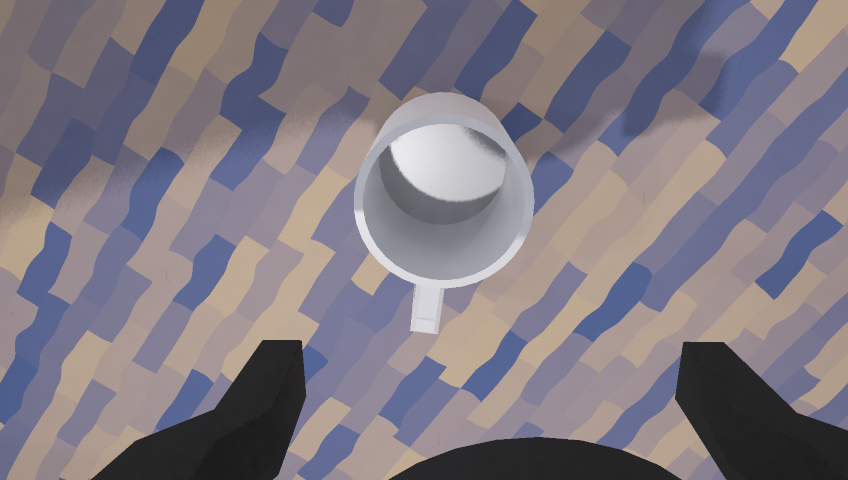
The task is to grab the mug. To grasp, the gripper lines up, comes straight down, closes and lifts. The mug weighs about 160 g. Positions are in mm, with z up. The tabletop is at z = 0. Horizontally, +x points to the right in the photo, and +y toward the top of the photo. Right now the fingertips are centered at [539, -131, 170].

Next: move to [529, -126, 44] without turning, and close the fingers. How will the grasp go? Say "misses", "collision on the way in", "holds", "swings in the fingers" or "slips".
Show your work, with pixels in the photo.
Open fingertips: [340, 203] and [550, 203]
Their height above the table: 44 mm
Way in: clear.
The fingers overlap it by 31 mm from their tips.
Width at the pads: 67 mm
Once gripped, the pads press on it head-on.
Weight: about 160 g
Center of mass: [440, 192], 2 mm horizontally from the middle of where it's gripped
The pads can hold that.
Answer: holds

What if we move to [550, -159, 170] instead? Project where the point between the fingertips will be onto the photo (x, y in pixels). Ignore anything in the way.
[531, 464]

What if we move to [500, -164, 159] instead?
[340, 452]
